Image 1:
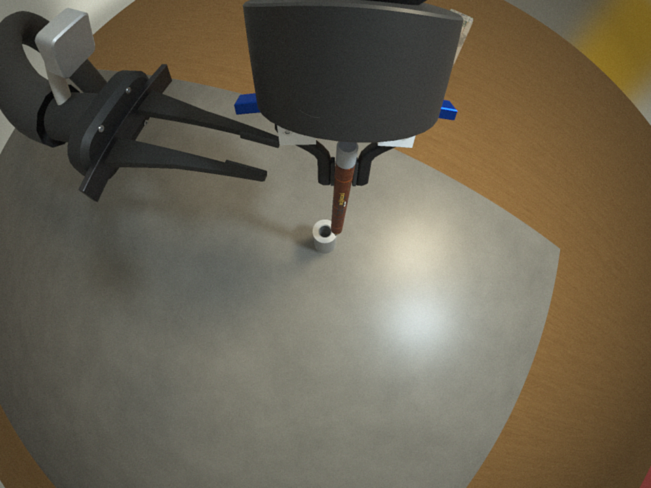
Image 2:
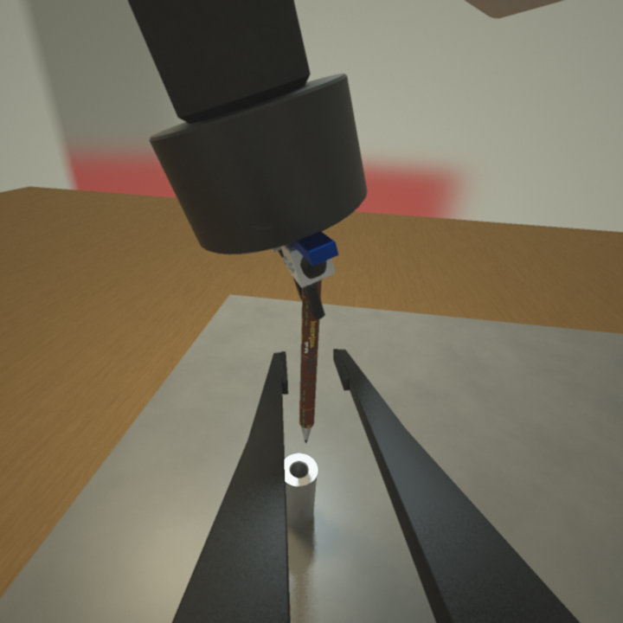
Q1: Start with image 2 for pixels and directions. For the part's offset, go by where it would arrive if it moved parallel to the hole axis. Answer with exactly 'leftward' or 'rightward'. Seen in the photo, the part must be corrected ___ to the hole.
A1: leftward

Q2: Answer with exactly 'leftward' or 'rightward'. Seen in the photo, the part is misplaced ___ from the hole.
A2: rightward

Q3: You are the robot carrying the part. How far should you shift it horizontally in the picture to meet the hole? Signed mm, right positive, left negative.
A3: -4 mm

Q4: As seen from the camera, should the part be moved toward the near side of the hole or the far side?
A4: near

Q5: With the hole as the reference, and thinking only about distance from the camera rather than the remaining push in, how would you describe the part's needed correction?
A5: Closer to the camera
